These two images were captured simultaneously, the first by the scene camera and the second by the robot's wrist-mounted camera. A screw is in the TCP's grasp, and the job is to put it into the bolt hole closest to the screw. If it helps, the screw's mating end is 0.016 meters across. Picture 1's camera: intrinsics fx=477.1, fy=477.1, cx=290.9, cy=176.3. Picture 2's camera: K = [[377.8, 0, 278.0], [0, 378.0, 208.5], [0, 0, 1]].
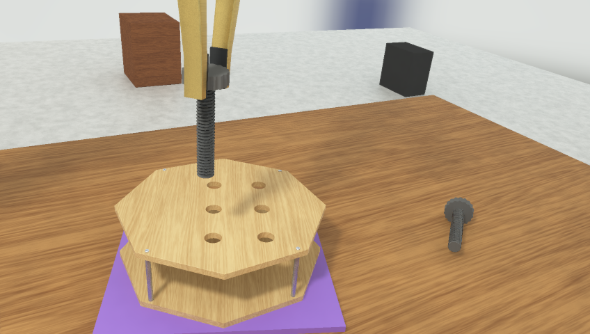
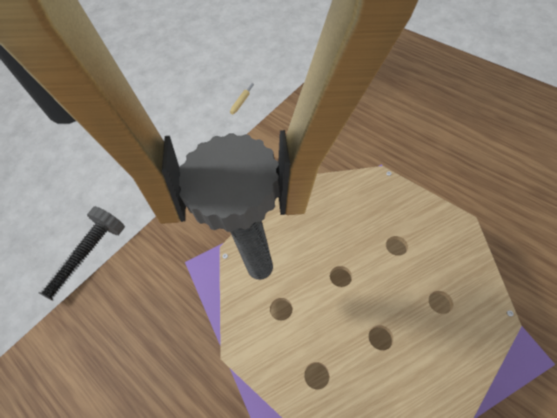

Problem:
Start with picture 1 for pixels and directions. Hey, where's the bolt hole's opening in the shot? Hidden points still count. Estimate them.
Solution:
[213, 237]
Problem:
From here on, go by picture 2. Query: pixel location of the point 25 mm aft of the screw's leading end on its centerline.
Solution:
[254, 250]
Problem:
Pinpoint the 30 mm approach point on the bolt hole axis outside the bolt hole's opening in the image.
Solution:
[277, 296]
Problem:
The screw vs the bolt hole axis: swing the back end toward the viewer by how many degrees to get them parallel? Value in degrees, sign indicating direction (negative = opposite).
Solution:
-0.6
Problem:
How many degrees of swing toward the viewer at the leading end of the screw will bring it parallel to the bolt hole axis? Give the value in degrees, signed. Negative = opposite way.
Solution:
+0.6
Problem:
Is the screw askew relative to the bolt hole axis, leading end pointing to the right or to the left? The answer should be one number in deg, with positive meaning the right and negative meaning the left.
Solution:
+0.4
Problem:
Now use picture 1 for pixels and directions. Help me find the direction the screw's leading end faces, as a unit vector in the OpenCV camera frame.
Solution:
[-0.09, 0.87, 0.48]
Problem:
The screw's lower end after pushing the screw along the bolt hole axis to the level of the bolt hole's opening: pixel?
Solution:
[206, 240]
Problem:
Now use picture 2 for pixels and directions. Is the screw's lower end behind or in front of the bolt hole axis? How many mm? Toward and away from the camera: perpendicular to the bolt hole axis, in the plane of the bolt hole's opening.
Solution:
behind, 5.7 mm
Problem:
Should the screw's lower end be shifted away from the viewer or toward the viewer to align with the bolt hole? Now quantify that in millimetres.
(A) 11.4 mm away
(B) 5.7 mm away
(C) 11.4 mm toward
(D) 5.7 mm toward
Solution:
D
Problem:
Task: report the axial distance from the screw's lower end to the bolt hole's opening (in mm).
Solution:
73.3 mm
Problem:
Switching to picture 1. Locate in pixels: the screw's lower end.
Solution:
[205, 174]
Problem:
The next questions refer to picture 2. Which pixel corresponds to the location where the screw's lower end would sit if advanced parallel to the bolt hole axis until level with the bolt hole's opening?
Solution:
[272, 304]
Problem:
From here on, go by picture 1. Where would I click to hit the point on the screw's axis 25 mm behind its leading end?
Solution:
[205, 149]
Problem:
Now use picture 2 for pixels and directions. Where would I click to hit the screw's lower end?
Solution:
[260, 267]
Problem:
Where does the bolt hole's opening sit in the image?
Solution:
[281, 309]
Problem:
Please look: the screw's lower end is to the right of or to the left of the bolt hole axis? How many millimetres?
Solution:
left, 5.4 mm
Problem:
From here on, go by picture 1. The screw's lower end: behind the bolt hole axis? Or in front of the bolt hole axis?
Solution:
in front
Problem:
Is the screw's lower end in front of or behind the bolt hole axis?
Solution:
in front
